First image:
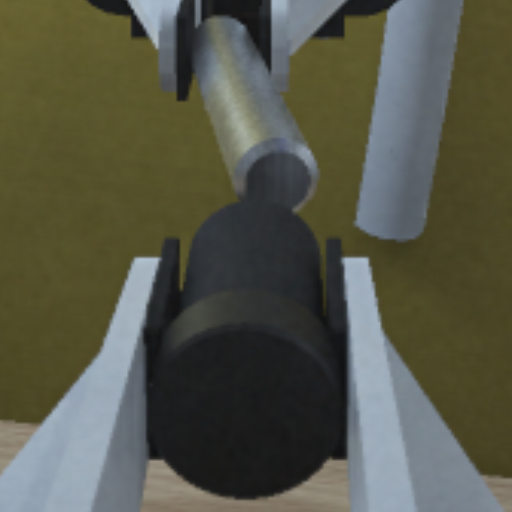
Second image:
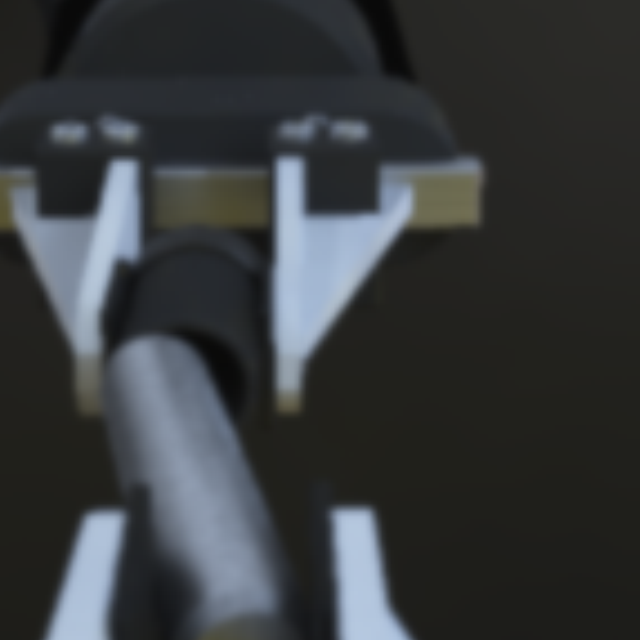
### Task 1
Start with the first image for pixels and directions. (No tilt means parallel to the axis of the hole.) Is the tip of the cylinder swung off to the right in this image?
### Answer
Yes.
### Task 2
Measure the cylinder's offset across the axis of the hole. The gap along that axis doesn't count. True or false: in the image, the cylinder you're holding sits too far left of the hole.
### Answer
False
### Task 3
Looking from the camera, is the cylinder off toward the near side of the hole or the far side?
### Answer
Near side
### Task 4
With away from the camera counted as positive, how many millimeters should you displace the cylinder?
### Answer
6 mm
